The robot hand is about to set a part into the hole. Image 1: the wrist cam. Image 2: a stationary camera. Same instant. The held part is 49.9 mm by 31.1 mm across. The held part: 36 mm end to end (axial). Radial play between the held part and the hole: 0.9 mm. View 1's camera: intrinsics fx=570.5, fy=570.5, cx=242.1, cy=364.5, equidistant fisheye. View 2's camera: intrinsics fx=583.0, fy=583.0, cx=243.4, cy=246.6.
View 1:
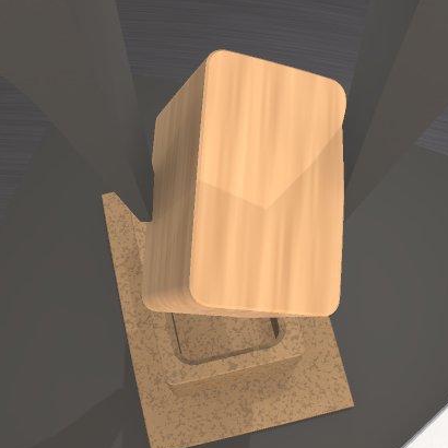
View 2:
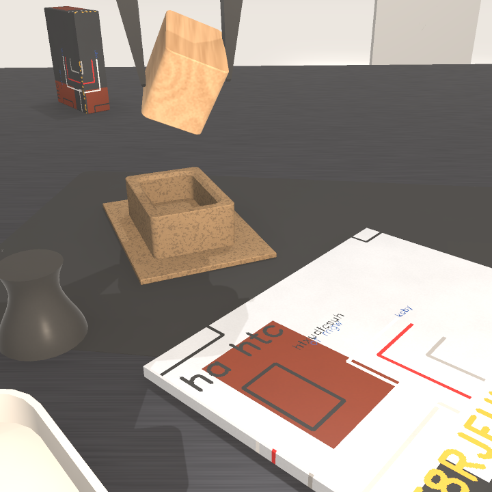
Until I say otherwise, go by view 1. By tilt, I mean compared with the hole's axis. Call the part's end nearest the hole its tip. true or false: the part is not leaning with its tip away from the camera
false
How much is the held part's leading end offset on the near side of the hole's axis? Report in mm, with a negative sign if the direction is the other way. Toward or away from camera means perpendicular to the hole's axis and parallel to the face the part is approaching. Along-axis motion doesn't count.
2.8
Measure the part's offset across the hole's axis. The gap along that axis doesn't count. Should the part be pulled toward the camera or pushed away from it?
pushed
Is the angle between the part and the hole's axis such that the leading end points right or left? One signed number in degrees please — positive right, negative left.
-21
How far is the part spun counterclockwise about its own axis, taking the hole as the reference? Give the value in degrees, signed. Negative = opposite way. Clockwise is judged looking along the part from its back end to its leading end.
-14
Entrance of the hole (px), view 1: [214, 275]
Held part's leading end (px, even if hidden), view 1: [209, 213]
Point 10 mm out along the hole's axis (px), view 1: [213, 263]
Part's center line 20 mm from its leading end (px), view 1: [242, 196]
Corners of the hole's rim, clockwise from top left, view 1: [150, 218], [244, 197], [283, 338], [181, 362]
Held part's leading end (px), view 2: [171, 102]
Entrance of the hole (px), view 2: [176, 189]
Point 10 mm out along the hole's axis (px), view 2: [175, 172]
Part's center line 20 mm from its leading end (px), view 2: [185, 68]
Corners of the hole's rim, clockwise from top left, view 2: [137, 178], [190, 170], [220, 201], [160, 211]
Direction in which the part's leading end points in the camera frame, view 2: [-0.41, 0.70, 0.58]
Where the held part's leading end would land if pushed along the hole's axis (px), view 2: [177, 191]
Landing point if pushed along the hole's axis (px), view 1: [214, 283]
